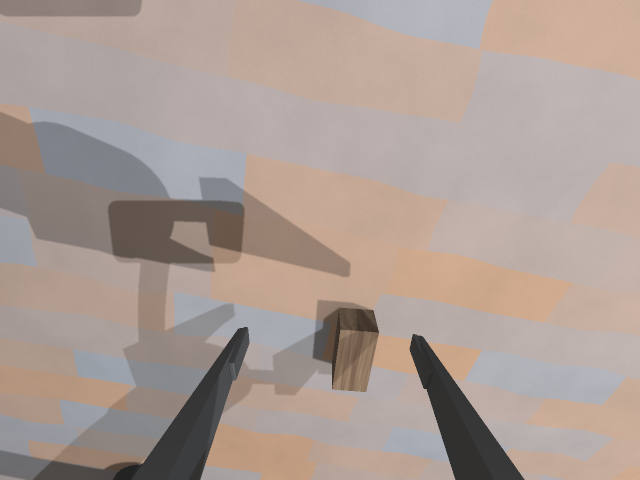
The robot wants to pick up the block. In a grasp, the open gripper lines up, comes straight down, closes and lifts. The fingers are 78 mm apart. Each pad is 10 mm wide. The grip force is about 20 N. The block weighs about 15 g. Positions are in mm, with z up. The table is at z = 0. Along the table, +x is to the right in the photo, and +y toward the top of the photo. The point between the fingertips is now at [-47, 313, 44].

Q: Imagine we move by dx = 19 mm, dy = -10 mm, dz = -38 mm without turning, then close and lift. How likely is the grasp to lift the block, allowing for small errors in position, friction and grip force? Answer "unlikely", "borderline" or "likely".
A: unlikely

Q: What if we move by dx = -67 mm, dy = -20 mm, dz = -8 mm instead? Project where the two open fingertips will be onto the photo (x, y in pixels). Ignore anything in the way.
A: [136, 349] and [277, 355]

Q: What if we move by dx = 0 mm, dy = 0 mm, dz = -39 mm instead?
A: [266, 288] and [392, 293]

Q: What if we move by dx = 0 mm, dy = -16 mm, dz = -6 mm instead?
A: [255, 348] and [402, 354]

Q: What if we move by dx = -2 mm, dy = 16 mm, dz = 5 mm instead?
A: [237, 315] and [414, 322]

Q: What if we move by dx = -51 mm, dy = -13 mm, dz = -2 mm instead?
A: [155, 349] and [305, 356]
